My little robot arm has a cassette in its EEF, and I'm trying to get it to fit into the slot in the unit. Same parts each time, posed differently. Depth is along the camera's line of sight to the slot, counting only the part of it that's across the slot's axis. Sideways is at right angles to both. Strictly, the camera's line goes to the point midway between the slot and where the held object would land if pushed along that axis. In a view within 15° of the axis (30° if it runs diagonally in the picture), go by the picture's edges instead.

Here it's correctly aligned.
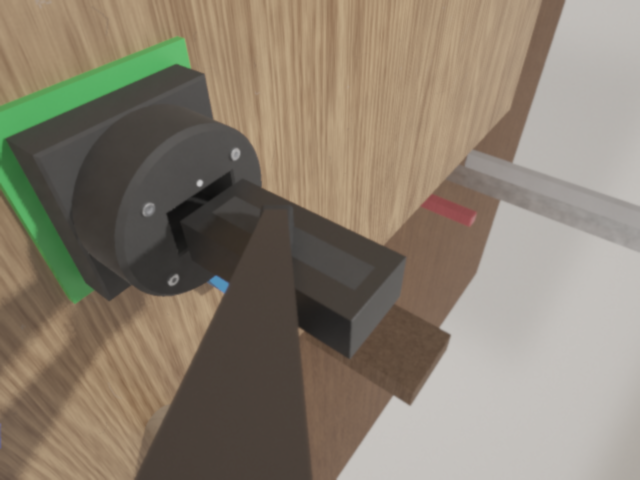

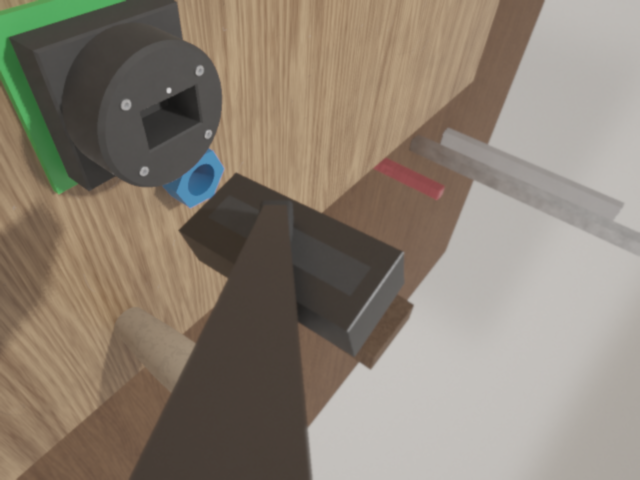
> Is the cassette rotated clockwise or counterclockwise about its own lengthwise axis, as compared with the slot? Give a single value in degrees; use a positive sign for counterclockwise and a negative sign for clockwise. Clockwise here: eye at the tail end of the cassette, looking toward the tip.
14
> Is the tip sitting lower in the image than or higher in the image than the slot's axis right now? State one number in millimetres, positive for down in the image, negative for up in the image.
23
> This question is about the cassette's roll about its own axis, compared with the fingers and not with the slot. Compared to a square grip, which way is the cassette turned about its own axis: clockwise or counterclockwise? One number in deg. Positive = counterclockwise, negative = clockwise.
14
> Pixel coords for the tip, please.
[216, 216]
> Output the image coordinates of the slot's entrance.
[173, 118]

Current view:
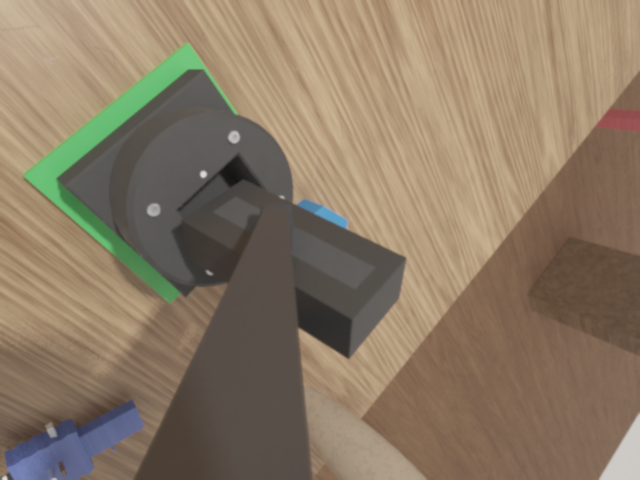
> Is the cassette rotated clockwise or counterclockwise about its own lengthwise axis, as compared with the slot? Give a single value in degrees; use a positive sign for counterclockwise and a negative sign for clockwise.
-20
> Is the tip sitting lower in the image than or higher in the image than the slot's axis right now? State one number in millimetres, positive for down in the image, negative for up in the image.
7
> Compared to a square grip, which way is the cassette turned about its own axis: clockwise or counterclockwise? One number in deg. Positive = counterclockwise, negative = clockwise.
-2
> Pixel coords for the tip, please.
[217, 219]
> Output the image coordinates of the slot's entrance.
[224, 200]

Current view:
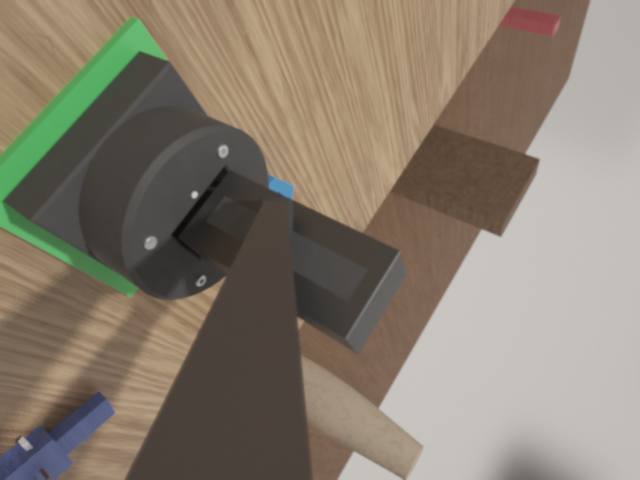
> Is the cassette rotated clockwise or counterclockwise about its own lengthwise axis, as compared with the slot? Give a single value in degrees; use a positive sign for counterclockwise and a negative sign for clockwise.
0
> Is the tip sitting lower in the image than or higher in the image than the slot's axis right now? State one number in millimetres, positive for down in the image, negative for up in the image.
0
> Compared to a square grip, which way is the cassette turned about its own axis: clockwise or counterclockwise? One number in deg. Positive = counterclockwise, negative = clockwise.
24
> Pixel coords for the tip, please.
[216, 215]
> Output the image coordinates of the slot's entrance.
[212, 214]

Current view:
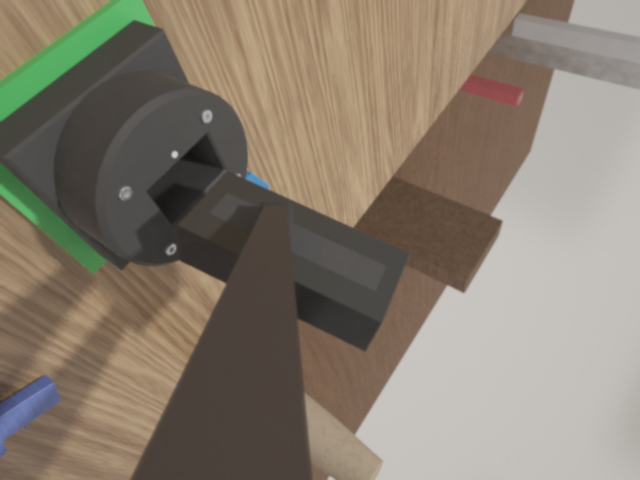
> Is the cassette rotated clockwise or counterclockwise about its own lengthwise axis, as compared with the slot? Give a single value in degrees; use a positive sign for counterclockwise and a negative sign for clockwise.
-15
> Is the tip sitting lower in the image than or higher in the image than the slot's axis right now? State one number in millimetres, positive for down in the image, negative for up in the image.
8
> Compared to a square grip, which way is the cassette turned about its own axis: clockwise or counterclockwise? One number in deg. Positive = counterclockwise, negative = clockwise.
2
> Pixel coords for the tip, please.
[204, 215]
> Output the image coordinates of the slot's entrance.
[189, 180]
